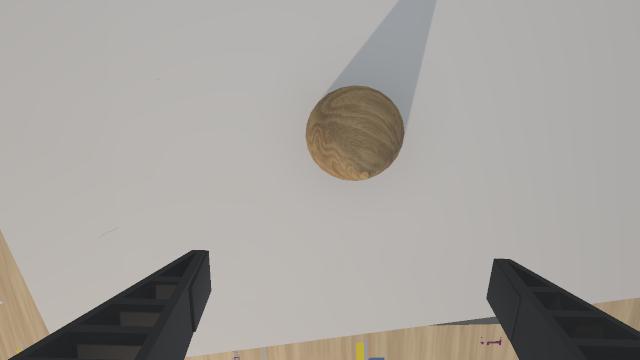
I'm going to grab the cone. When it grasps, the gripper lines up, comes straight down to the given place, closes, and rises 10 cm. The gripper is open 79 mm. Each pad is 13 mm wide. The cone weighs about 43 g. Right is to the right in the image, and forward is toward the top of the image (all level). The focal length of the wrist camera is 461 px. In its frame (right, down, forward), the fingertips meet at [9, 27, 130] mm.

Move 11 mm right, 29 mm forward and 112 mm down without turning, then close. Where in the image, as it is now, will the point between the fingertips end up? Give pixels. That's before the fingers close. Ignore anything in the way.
[361, 94]

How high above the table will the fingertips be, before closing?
49 mm

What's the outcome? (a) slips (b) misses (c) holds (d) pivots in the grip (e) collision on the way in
b

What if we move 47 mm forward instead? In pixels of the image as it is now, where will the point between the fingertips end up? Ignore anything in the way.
[354, 109]
